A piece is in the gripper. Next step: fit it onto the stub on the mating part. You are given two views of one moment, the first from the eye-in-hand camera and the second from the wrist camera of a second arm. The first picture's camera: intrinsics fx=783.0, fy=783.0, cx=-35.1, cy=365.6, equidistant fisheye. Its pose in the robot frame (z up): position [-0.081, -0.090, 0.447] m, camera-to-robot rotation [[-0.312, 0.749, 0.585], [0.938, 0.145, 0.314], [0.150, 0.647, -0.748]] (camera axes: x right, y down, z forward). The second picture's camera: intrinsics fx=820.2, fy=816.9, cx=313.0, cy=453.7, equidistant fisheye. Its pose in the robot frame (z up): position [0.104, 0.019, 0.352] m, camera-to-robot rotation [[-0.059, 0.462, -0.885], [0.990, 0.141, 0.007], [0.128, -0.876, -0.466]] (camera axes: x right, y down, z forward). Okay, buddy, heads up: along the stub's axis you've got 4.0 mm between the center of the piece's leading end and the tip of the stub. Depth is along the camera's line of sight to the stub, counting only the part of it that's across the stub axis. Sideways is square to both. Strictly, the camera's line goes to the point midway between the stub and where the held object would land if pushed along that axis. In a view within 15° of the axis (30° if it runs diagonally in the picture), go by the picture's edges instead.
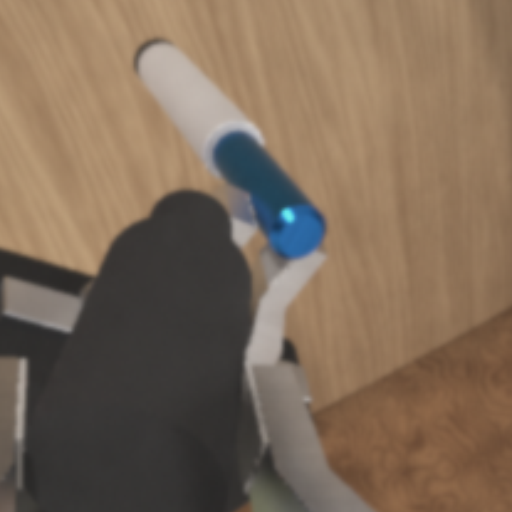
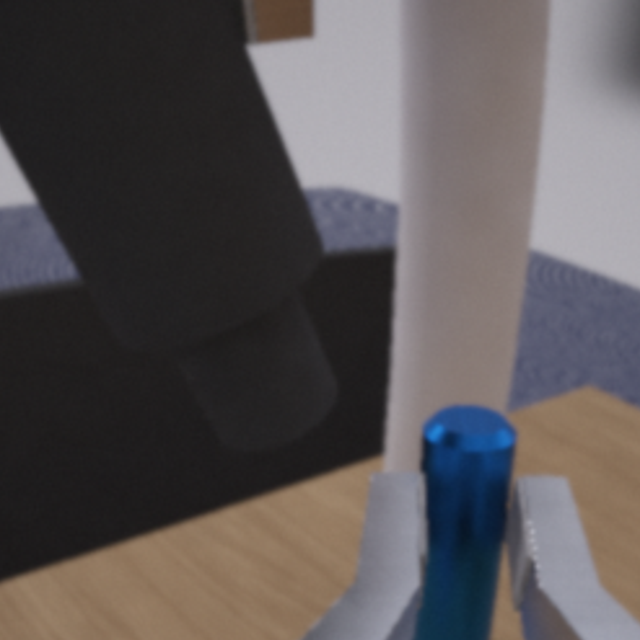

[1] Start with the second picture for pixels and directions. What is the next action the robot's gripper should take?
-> Tilt the piece's rear end 19° right and 12° to the far side, pivoting on its leading end. Shift the piece 32.2 mm right and 7.1 mm to the far side. Then push it straight on.

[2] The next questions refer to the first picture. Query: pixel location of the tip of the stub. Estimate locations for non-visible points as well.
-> [301, 236]

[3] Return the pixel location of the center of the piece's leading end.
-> [190, 226]

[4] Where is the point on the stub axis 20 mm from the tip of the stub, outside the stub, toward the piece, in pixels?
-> [331, 276]

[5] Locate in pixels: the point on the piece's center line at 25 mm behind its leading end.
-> [176, 283]

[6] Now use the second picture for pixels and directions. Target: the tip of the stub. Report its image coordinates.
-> [470, 419]

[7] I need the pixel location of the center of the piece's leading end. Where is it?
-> [277, 409]

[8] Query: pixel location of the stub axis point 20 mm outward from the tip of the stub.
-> [478, 307]

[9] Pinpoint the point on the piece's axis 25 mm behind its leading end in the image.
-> [214, 279]

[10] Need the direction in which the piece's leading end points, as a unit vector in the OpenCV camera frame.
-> [0.35, 0.74, 0.57]

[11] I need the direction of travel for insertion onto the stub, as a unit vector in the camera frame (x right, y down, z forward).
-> [0.01, 0.89, 0.45]

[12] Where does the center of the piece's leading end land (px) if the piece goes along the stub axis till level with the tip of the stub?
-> [278, 431]

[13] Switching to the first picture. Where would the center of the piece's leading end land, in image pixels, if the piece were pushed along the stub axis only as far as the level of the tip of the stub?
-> [186, 219]

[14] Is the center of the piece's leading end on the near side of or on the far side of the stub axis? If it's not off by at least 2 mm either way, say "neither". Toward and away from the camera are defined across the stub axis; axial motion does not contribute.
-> near side

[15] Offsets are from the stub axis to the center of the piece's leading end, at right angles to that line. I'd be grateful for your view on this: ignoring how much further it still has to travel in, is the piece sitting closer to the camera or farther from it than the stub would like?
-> closer
